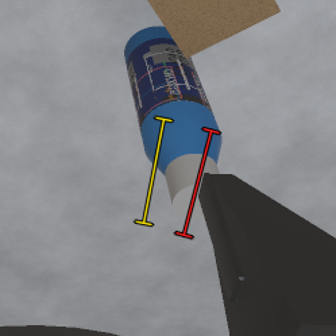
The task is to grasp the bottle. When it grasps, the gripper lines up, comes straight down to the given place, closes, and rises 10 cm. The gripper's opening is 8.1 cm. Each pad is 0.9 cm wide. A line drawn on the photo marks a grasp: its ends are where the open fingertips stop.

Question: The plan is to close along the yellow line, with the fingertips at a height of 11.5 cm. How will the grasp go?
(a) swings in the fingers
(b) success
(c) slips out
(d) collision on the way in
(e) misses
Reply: c
